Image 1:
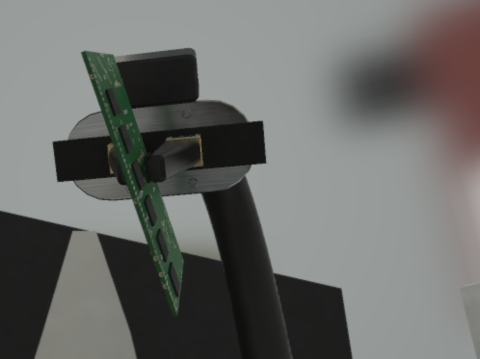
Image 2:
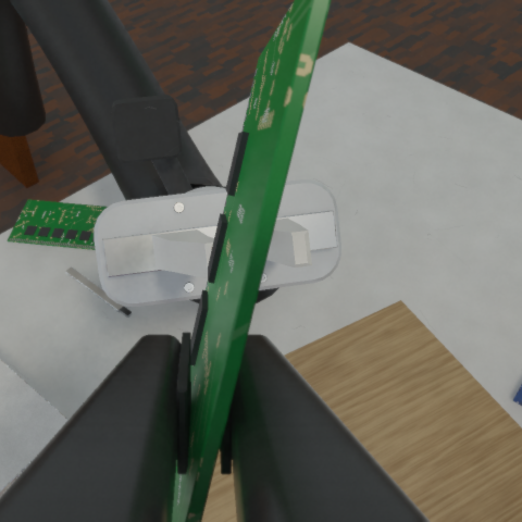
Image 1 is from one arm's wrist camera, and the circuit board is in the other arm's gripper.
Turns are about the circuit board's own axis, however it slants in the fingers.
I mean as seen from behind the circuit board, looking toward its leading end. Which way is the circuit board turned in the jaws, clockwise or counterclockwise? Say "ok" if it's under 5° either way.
clockwise

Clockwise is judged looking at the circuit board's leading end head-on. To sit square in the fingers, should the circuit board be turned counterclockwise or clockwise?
clockwise

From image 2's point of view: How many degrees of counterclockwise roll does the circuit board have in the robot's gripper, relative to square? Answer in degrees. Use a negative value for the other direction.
-13

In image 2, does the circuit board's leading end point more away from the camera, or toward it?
away
